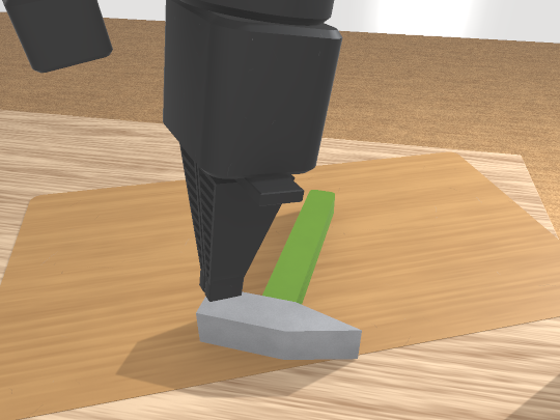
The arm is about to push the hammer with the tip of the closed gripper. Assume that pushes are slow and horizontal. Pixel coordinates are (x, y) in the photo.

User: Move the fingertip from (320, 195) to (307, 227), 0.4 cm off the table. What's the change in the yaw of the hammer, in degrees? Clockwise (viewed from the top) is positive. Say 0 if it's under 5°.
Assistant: 0
